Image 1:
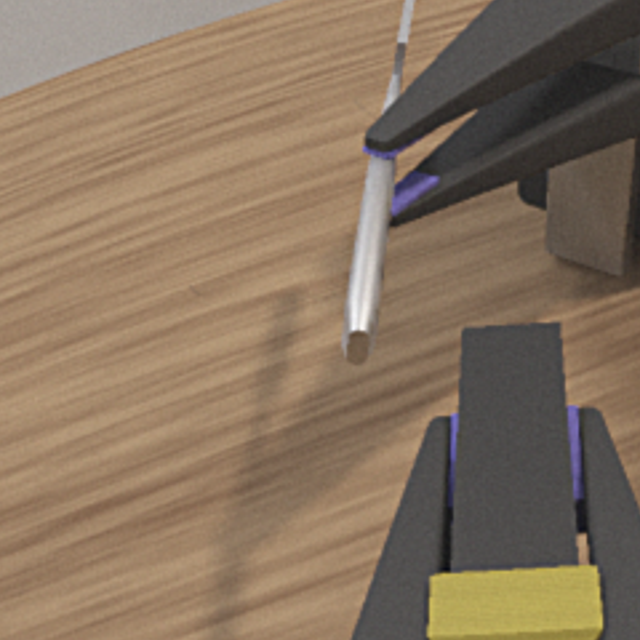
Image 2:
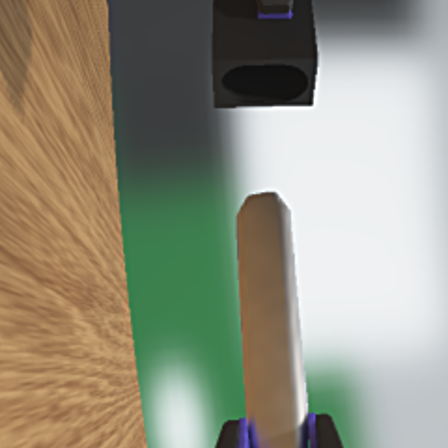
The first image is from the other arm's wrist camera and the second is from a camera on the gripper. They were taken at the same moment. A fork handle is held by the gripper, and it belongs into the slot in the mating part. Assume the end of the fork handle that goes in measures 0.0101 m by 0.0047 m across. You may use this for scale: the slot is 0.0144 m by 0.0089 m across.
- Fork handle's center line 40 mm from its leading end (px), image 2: (276, 409)

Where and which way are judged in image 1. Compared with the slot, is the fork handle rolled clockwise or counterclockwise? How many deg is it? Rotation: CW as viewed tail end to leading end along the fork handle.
Counterclockwise, 14.9 deg
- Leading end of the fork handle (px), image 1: (357, 347)

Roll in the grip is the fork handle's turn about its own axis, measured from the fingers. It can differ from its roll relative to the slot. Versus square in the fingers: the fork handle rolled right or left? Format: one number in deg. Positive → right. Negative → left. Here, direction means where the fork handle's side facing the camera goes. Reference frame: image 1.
9.8

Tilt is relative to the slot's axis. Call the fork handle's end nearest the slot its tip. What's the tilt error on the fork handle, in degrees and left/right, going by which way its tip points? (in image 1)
2.3° right
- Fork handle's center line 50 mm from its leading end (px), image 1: (383, 162)
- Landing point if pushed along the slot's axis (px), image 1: (349, 391)
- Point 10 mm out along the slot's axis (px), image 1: (515, 329)

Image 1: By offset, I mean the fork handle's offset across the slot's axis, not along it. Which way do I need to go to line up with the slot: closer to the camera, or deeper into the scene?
Closer to the camera.

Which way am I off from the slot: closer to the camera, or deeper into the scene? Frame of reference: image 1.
Deeper into the scene.

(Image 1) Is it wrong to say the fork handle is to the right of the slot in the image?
Yes

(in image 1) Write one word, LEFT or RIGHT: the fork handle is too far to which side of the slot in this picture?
LEFT
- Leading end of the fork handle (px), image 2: (262, 196)
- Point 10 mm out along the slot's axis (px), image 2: (266, 128)
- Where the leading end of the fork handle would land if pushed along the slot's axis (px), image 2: (260, 160)
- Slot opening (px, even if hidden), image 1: (516, 379)
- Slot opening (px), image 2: (264, 84)
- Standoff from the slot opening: 8.6 mm

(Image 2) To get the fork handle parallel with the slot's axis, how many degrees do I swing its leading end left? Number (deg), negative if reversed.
-0.7

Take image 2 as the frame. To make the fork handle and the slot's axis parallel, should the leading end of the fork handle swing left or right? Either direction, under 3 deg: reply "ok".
ok
